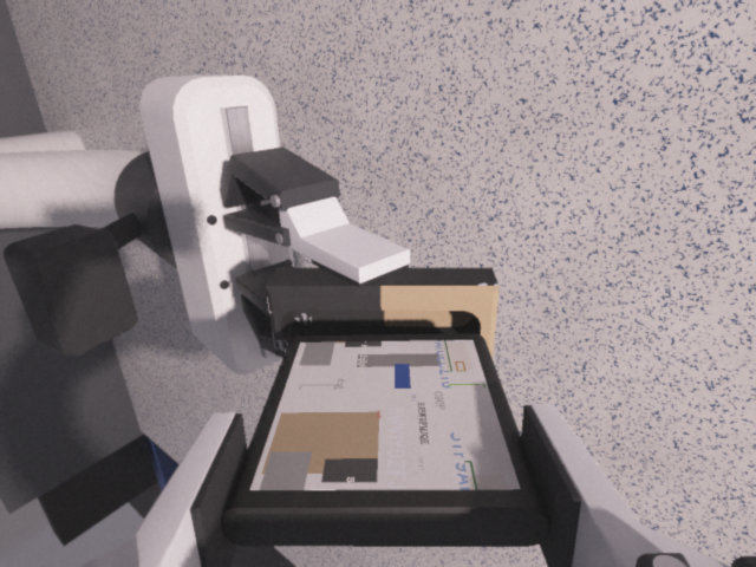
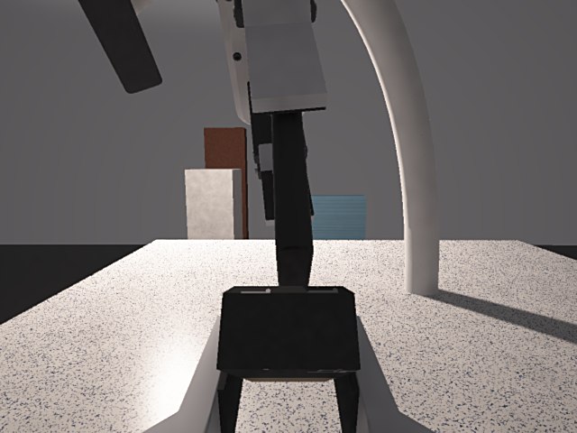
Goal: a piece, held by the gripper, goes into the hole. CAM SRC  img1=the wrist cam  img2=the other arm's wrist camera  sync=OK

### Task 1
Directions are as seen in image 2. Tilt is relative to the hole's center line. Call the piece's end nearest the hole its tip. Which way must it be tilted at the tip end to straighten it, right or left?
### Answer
left
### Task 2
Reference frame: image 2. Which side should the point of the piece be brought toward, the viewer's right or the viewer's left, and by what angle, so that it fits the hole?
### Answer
The viewer's left, 3°
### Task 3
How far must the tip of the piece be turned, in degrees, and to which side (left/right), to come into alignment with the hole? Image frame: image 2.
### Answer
3 degrees, left
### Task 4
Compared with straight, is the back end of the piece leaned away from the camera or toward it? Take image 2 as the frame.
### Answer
Away from the camera
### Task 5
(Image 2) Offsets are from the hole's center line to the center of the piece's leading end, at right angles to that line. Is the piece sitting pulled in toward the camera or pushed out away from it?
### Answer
Pushed out away from the camera, 3.1 mm.
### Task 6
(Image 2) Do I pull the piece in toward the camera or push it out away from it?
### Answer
Pull it in toward the camera, 3.1 mm.
